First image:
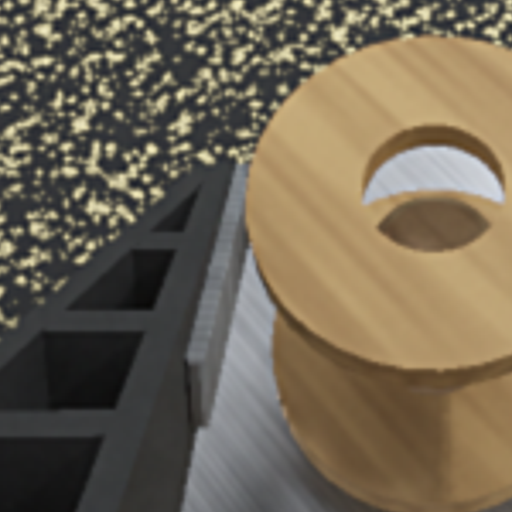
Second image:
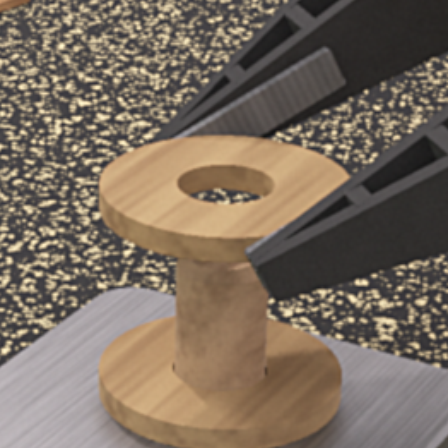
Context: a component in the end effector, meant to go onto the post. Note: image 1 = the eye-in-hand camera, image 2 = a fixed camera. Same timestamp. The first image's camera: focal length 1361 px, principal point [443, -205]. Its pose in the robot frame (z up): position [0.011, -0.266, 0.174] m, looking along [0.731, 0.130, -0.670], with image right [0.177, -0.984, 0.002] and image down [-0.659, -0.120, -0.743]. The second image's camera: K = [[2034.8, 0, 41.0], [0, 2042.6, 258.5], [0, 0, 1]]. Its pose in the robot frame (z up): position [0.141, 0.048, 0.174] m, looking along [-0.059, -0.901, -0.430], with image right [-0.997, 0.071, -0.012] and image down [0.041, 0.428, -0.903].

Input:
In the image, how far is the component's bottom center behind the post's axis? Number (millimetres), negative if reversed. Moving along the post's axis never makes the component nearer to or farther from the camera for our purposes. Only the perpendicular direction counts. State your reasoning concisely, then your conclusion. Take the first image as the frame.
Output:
The first image: bottom at [433, 207], post at [433, 245]
The second image: bottom at [225, 208], post at [223, 254]
Let g be the gap along the axis, d the offset away from the first image's camera, and s the offset to the right in the first image
s ≈ 0.0 mm
In the first image it looks 4.0 mm out along the axis: 0.49 g + 0.87 d = 4.0
In the second image it looks 7.4 mm out along the axis: 0.9 g - 0.15 d + 0.4 s = 7.4
Solving: g = 8.2 mm, d = 0.0 mm
=> 0.0
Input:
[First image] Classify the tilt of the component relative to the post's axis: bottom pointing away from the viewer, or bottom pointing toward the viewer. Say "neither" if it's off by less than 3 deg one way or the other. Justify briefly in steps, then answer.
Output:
Bottom at [433, 207]
10 mm back along its center line: [433, 157]
If it were straight, that would be at [433, 157]
The difference has a component of 0.0 px away from the viewer
At about 8.16 px/mm, that's 0.0 / 8.16 = 0.0 mm
Its top leans asin(0.0 / 10) = 0° that way
=> neither
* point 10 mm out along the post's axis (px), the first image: [433, 198]
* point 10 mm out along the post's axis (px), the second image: [224, 198]
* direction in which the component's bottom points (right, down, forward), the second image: [0.01, 0.90, 0.43]
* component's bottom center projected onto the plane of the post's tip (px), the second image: [223, 254]
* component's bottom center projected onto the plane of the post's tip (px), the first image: [433, 246]
